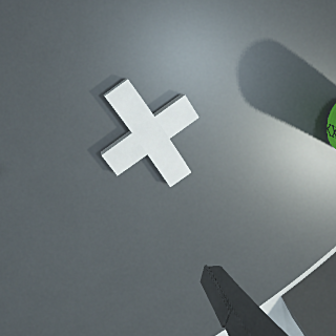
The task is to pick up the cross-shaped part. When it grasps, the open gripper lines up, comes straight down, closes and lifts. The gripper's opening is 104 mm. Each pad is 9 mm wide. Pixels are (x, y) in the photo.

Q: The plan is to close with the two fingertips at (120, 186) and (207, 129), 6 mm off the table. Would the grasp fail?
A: No
